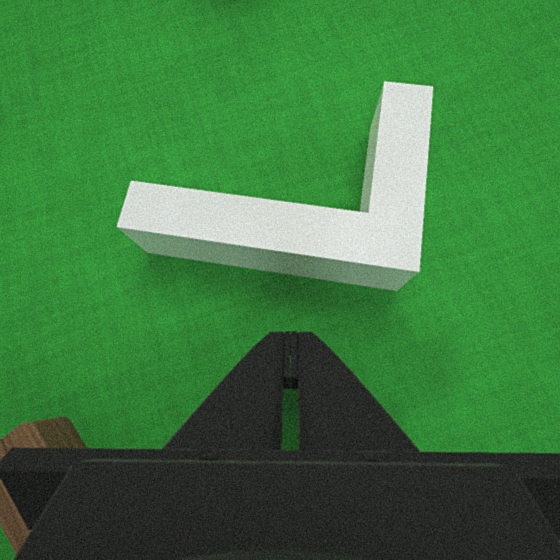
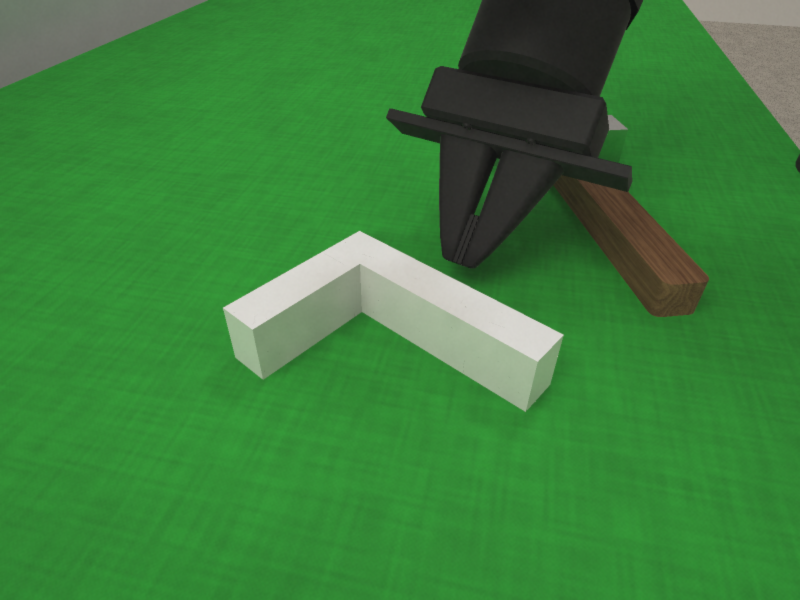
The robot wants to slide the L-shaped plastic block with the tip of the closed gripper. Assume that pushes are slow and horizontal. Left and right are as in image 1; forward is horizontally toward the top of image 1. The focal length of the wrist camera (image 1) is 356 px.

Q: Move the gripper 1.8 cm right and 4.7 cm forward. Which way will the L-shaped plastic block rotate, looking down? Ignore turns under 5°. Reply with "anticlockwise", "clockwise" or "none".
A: anticlockwise
